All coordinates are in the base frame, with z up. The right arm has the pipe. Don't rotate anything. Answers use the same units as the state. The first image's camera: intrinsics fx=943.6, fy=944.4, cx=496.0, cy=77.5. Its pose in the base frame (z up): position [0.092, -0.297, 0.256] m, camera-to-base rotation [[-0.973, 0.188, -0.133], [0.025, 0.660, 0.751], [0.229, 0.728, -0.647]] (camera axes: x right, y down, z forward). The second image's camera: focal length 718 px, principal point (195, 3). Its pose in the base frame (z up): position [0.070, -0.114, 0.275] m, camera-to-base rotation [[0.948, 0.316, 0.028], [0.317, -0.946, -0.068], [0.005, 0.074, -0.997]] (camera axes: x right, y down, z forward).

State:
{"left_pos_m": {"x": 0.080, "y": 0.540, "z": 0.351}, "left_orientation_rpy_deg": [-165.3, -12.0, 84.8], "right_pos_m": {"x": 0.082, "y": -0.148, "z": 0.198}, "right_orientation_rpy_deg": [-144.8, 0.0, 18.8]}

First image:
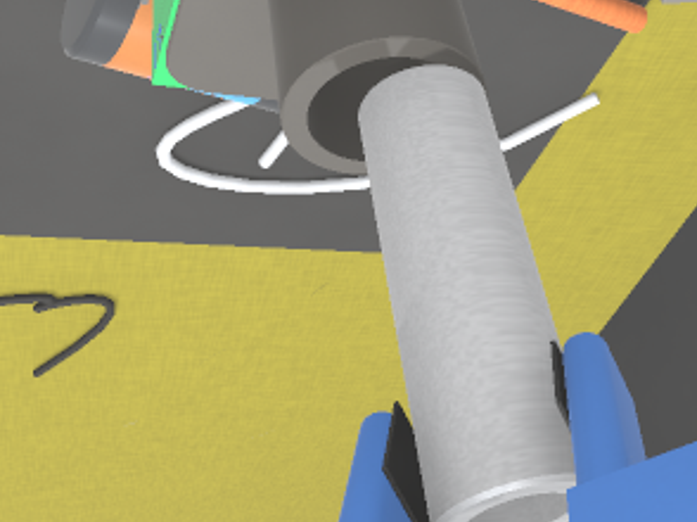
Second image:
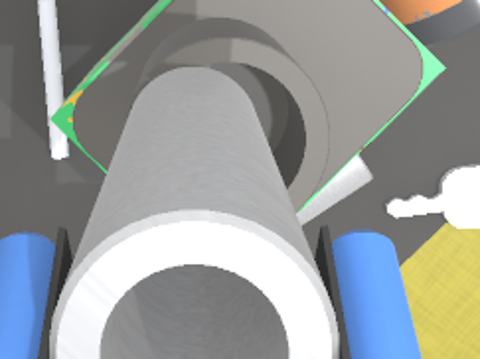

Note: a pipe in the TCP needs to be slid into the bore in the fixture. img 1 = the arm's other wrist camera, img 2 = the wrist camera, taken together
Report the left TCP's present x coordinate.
0.080
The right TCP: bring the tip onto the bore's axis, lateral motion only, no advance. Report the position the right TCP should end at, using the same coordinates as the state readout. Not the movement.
{"x": 0.089, "y": -0.148, "z": 0.198}
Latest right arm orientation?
[-144.8, 0.0, 18.8]
